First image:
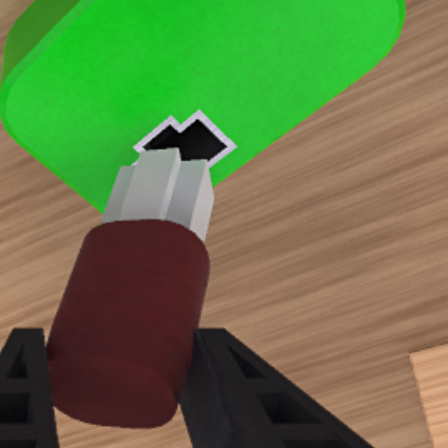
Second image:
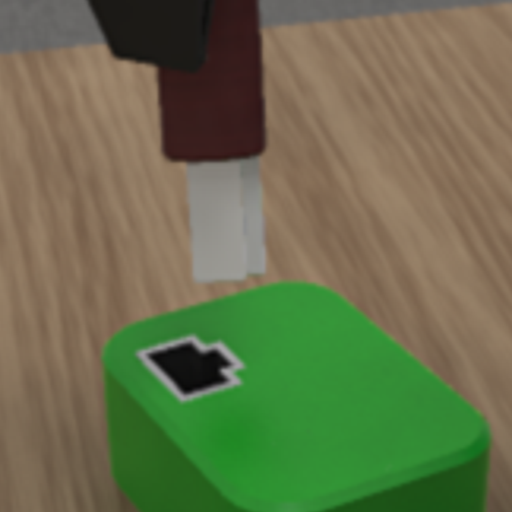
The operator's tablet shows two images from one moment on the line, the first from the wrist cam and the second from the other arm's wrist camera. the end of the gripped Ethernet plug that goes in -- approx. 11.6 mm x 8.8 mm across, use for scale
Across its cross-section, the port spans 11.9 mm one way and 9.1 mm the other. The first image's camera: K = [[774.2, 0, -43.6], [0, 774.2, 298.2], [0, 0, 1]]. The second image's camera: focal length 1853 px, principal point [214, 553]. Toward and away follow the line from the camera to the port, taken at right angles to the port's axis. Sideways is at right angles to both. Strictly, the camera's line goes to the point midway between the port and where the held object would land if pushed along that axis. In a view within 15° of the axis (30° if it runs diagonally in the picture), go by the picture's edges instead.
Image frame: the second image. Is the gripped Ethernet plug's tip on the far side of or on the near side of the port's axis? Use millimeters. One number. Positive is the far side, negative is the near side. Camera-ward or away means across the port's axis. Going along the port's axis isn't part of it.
2.3
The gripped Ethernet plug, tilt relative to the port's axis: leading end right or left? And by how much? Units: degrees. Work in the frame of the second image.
1 degree right
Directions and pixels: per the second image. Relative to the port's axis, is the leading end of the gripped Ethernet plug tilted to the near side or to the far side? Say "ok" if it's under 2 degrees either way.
near side
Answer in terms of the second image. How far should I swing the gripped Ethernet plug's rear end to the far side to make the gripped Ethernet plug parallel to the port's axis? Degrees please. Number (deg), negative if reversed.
-17
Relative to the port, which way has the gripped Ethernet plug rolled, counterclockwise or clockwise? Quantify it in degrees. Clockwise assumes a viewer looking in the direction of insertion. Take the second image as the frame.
29 degrees clockwise
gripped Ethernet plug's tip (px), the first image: [167, 181]
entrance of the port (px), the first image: [180, 158]
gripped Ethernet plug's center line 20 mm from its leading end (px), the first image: [137, 284]
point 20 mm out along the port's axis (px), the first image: [200, 236]
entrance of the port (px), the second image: [187, 368]
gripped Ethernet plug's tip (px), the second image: [222, 273]
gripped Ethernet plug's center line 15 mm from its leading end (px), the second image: [215, 153]
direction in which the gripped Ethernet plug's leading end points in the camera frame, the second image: [0.06, 0.94, 0.33]
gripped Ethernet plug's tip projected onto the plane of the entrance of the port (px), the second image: [225, 357]
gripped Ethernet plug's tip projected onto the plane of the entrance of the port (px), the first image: [157, 135]
